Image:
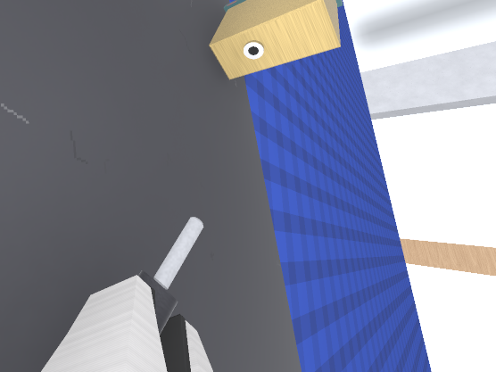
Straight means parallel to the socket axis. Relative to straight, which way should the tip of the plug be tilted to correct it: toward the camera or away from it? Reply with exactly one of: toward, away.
away
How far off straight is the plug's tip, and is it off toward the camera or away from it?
7°, toward the camera
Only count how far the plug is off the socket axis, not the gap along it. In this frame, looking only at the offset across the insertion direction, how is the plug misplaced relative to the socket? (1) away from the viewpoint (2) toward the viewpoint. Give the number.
2
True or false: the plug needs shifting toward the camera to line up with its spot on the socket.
False
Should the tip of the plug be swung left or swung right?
It should be swung left.
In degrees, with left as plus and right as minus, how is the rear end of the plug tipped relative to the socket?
+12°
